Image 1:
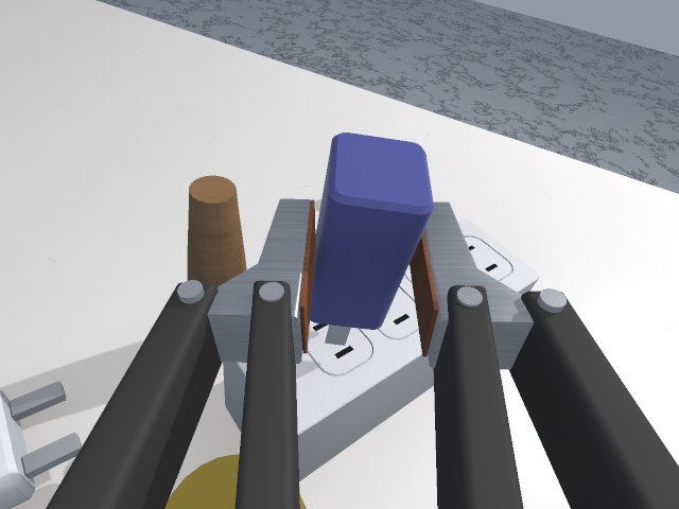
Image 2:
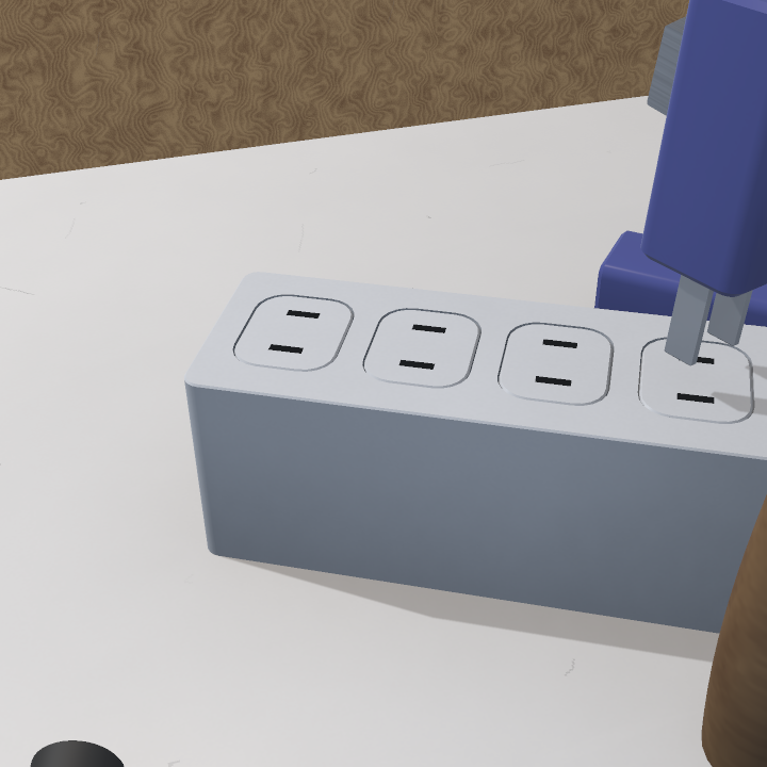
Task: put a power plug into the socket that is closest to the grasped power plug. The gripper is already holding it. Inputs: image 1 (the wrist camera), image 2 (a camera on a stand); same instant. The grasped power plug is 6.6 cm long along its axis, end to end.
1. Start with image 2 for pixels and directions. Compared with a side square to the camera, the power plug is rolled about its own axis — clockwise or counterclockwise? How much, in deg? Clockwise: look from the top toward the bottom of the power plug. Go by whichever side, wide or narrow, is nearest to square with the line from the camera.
Clockwise, 32°

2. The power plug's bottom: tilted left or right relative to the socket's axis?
Left

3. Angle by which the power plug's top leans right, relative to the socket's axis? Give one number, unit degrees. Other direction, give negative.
+3

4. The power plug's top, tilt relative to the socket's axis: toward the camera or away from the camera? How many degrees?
Away, 5°

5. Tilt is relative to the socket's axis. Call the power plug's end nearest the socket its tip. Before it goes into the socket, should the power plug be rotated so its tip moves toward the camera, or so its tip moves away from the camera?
It should be rotated so its tip moves away from the camera.

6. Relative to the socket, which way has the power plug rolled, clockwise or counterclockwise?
Clockwise
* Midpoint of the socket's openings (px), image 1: (332, 338)
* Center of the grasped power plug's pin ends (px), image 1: (335, 325)
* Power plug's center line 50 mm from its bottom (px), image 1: (366, 219)
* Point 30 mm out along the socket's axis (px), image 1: (347, 278)
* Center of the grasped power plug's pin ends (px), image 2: (701, 348)
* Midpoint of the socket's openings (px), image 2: (696, 378)
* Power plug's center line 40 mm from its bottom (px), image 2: (750, 146)
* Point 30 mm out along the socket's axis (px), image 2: (721, 240)
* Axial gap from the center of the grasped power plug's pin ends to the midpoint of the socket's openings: 7 mm
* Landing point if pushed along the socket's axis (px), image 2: (695, 378)
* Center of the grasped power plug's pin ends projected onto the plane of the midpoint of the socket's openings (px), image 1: (332, 338)

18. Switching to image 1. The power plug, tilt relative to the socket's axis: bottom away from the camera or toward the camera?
Away

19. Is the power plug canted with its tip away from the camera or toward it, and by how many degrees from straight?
Tip away from the camera, 6°
